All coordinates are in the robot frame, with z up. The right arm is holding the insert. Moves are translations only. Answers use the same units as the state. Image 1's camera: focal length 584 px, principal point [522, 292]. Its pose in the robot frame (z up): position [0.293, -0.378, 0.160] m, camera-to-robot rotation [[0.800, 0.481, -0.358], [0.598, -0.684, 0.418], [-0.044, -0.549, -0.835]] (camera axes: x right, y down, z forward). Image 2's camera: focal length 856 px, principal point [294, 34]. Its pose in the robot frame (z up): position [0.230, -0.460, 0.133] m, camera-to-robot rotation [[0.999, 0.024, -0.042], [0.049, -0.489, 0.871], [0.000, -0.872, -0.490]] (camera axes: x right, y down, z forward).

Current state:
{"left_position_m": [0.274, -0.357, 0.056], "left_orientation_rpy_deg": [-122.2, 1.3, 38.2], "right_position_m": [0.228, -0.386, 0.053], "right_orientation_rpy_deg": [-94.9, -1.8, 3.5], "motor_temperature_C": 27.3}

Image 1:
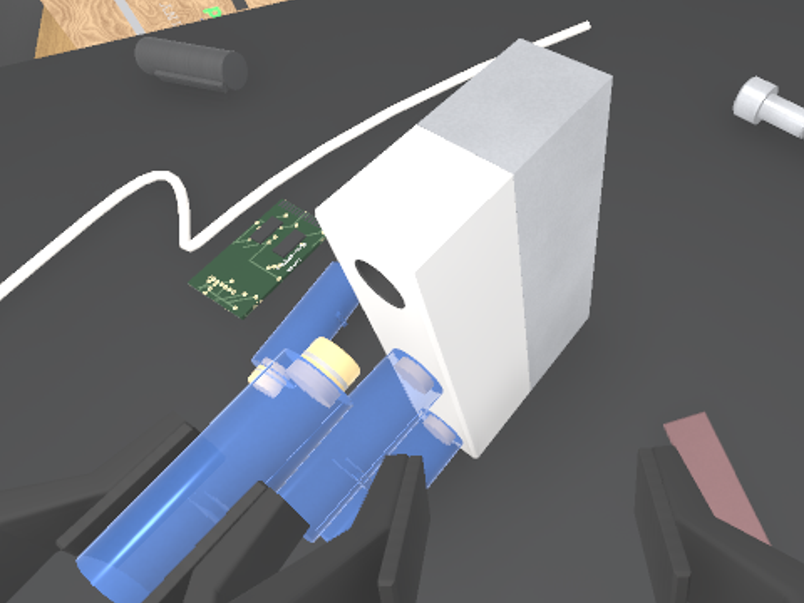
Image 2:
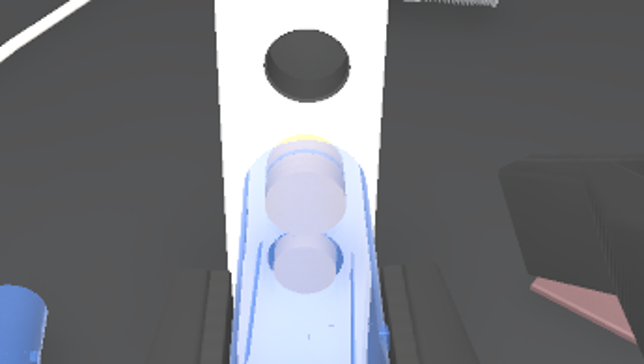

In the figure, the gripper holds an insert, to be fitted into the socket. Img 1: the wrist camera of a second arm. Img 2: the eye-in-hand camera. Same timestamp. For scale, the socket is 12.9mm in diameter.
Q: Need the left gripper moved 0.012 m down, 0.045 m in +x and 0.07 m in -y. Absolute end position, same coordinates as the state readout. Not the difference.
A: [0.319, -0.427, 0.044]

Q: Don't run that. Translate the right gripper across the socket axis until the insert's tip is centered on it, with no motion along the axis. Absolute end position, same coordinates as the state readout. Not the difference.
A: [0.228, -0.386, 0.061]
